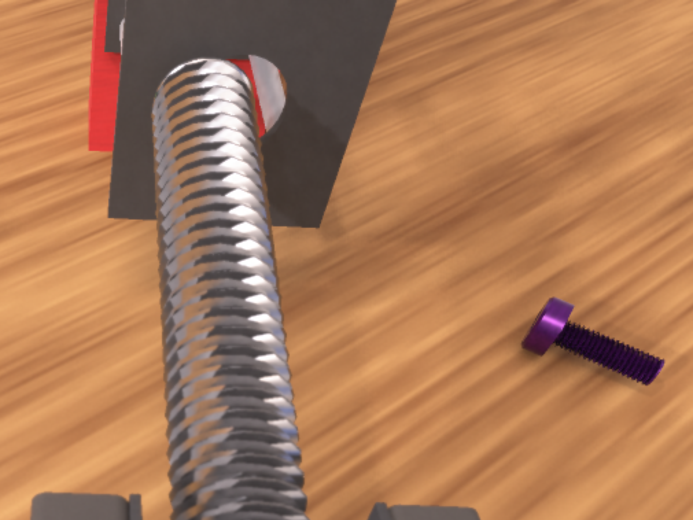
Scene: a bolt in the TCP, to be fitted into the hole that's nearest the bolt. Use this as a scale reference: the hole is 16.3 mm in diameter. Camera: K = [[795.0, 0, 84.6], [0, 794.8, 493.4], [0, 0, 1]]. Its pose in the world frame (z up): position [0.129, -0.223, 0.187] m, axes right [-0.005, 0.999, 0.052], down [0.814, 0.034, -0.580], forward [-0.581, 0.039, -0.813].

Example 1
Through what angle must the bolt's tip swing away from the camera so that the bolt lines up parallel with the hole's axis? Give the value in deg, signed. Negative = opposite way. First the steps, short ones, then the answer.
Tip at (202, 101)
50 mm back along its center line: (224, 360)
If it were straight, that would be at (235, 321)
The difference has a component of 38.5 px further from the camera
At about 5.85 px/mm, that's 38.5 / 5.85 = 6.6 mm
Its back end leans asin(6.6 / 50) = 8° that way, so its tip points nearer to the camera
Answer: 8
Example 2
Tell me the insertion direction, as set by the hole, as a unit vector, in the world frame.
[-1.00, 0.00, 0.00]
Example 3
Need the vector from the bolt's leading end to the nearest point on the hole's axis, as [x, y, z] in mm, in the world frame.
[0.0, 6.0, -1.9]
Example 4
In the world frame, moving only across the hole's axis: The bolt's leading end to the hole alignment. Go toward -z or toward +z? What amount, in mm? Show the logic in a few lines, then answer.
Move to the right ≈ 5.0 mm, along [0.00, 0.94, 0.35]
Move further from the camera ≈ 3.9 mm, along [0.00, 0.35, -0.94]
z: 5.0 × 0.35 + 3.9 × -0.94 = -1.9 mm
Answer: 1.9 mm -z
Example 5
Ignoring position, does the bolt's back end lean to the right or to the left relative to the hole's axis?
Left
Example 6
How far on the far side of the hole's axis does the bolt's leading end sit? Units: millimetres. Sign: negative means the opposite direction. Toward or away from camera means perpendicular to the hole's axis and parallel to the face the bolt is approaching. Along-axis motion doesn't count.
-3.9
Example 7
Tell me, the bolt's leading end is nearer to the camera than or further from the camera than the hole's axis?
Nearer
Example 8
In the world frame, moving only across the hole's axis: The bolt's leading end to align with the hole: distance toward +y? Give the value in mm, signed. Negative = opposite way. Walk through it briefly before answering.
Move to the right ≈ 5.0 mm, along [0.00, 0.94, 0.35]
Move further from the camera ≈ 3.9 mm, along [0.00, 0.35, -0.94]
y: 5.0 × 0.94 + 3.9 × 0.35 = 6.1 mm
Answer: 6.1
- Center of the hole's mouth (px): (236, 107)
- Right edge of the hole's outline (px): (288, 92)
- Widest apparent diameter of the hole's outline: 109 px
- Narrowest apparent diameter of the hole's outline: 93 px
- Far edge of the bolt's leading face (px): (209, 138)
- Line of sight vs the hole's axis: 30°
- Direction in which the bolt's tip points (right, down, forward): [0.01, -0.89, 0.46]
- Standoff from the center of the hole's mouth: 2.4 mm
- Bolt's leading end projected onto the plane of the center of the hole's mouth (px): (200, 93)
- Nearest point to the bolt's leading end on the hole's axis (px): (237, 114)
